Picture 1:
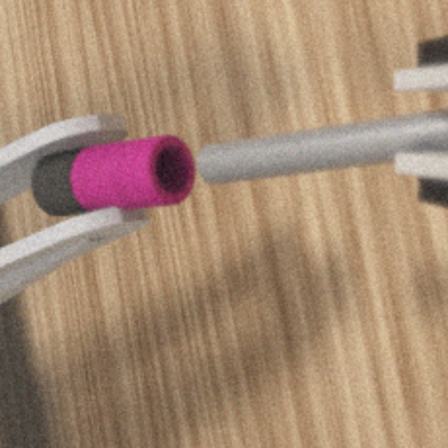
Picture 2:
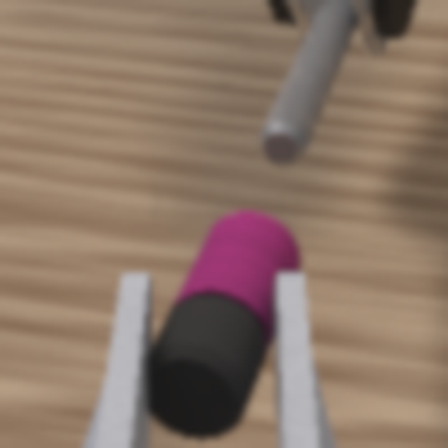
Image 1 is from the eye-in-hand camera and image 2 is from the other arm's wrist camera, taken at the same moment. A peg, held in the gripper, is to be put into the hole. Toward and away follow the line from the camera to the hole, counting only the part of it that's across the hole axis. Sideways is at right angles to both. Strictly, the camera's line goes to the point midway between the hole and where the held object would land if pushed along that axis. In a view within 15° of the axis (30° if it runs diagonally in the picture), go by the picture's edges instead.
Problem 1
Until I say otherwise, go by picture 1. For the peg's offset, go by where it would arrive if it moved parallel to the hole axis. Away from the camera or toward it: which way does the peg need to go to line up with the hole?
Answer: away
